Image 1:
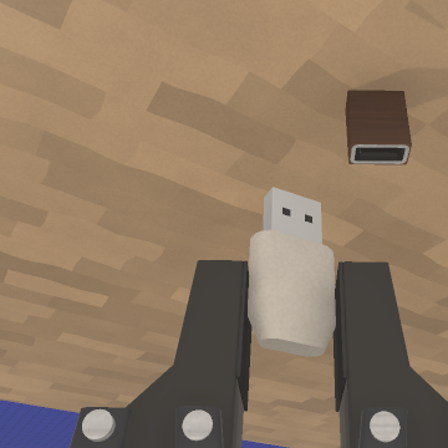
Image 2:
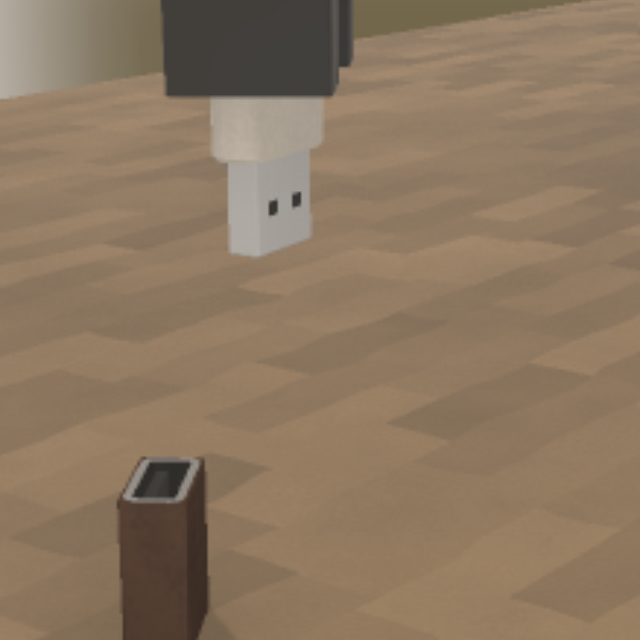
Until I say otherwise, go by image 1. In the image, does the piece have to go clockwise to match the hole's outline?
No.
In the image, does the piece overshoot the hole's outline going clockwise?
Yes.
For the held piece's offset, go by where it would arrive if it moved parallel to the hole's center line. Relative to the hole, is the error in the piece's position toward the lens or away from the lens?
Toward the lens
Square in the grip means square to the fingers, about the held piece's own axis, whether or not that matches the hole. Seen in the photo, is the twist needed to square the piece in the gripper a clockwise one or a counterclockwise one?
It's a counterclockwise twist.
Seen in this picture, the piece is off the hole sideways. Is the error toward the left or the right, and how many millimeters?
Toward the left, 21.0 mm
